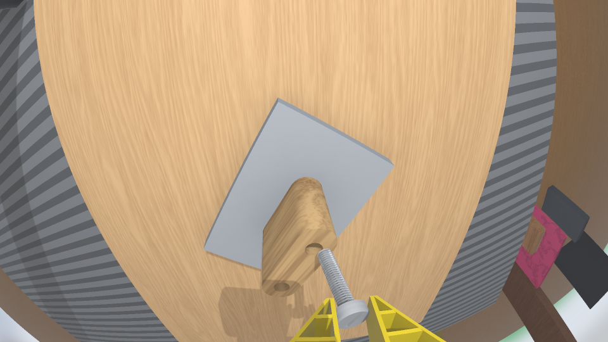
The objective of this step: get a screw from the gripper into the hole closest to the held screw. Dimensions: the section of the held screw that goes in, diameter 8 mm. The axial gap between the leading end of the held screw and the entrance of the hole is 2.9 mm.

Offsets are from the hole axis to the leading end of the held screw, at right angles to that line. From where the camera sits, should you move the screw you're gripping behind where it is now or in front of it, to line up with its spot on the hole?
In front
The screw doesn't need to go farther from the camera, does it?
No, it doesn't.
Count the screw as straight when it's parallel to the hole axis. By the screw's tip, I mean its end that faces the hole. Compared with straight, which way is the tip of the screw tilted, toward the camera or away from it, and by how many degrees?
Toward the camera, 2°
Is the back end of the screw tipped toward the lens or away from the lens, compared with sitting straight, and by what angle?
Away from the lens, 2°
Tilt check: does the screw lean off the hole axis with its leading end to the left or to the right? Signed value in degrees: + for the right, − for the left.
-8
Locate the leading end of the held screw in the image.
[324, 253]
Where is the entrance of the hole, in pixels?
[313, 249]
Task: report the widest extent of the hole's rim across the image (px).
18 px
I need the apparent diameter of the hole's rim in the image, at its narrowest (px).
12 px
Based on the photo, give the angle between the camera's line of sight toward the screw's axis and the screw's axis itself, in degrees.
51°
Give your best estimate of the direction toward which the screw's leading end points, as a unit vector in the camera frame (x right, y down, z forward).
[-0.25, -0.48, 0.84]
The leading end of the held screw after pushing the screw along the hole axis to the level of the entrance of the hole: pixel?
[323, 249]
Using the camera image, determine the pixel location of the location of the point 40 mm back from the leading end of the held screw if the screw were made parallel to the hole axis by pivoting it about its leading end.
[339, 322]
